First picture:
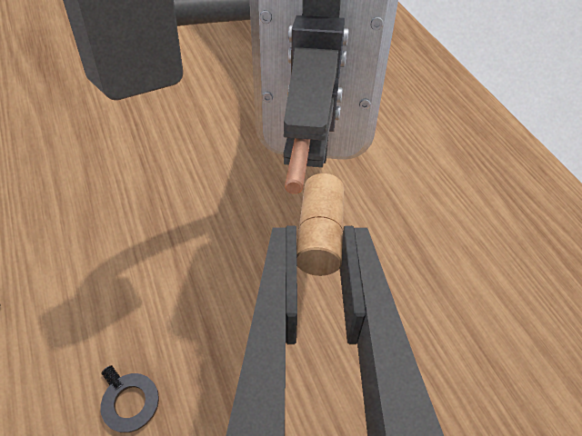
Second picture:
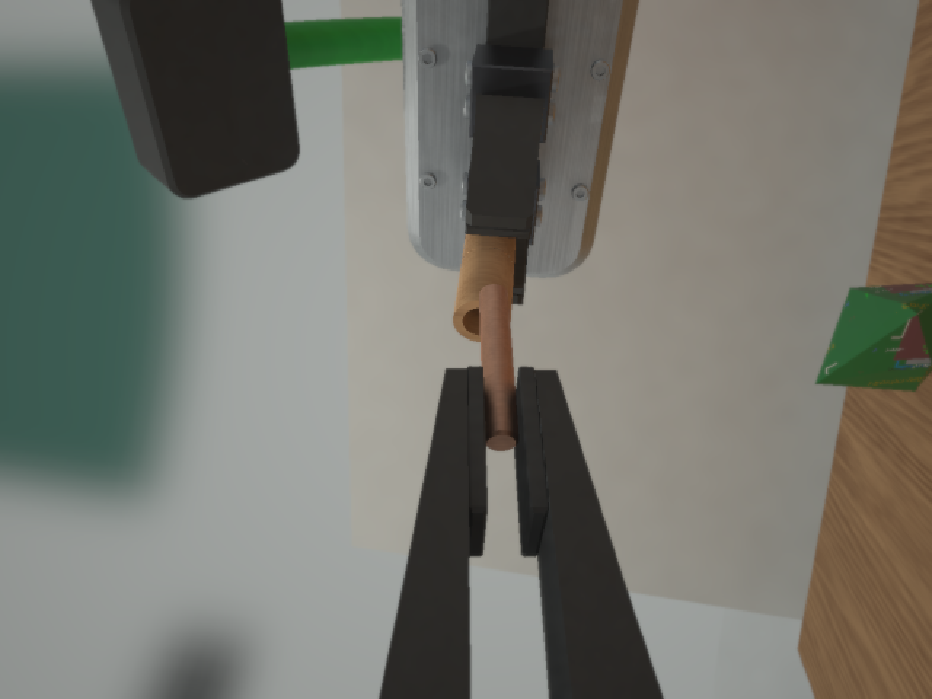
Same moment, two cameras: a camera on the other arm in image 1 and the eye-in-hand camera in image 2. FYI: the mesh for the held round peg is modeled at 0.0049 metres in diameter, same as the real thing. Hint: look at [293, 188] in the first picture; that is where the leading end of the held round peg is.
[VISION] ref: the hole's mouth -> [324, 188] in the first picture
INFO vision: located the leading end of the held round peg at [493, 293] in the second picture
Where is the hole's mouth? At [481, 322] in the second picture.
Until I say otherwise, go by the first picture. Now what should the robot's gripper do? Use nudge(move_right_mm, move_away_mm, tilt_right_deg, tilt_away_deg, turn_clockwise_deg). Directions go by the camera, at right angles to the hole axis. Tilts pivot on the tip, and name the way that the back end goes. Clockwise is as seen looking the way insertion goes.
nudge(7.9, -2.1, -1, -6, 0)
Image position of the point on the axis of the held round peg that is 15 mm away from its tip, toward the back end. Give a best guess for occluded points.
[299, 157]
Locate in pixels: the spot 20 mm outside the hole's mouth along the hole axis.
[327, 142]
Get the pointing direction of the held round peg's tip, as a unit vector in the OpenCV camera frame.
[-0.11, 0.66, -0.74]
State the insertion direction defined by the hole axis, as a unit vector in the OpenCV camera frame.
[-0.10, 0.73, -0.67]
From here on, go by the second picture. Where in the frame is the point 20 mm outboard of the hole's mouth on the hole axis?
[472, 411]
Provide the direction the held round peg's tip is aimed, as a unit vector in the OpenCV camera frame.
[-0.01, -0.73, 0.68]
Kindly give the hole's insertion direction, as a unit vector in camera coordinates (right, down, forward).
[0.08, -0.72, 0.68]
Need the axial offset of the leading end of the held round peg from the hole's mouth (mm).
1.1 mm
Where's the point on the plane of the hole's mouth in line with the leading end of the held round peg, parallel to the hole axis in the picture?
[493, 288]
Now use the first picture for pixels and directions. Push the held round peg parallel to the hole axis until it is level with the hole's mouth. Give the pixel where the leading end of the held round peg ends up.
[293, 190]
